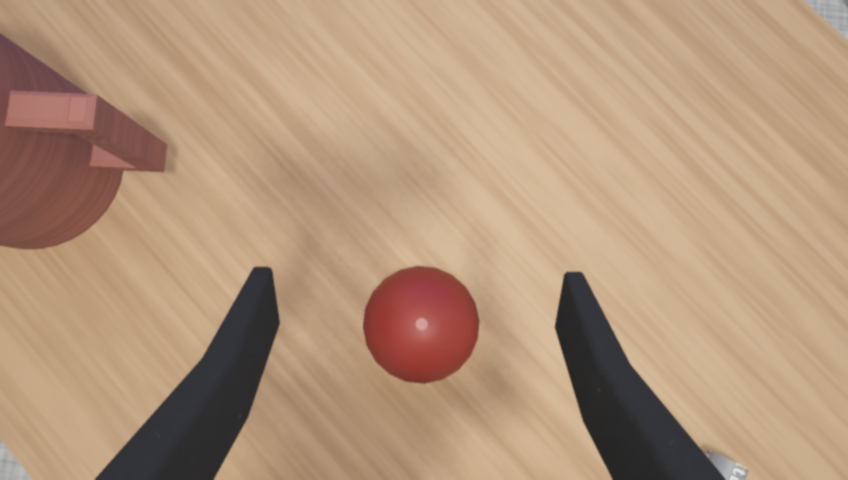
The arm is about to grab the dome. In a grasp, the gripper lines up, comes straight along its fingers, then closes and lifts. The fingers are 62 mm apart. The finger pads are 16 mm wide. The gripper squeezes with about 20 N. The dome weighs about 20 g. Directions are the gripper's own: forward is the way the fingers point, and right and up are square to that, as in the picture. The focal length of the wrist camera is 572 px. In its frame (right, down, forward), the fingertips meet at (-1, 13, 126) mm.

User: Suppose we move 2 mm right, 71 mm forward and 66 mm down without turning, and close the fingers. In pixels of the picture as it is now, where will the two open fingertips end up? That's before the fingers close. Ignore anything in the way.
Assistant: (342, 321) and (502, 323)

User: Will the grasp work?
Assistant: No.

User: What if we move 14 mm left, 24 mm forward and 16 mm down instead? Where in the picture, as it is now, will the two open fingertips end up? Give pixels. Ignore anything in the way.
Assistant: (251, 290) and (481, 293)

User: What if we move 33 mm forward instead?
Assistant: (303, 222) and (534, 225)

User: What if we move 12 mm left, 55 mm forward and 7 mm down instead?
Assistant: (280, 204) and (482, 207)

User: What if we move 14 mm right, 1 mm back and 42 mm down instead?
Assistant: (348, 432) and (589, 435)

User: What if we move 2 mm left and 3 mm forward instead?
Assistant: (269, 287) and (546, 292)

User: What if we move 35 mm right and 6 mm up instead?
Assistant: (434, 276) and (723, 280)

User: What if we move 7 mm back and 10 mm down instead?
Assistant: (275, 354) and (558, 358)
